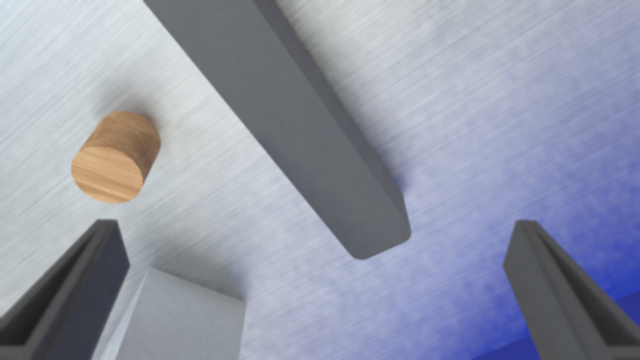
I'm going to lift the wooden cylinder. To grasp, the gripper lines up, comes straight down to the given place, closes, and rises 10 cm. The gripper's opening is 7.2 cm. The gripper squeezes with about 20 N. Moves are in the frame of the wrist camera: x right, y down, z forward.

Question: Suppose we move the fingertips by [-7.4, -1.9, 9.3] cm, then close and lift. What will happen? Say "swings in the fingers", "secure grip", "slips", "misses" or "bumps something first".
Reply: secure grip
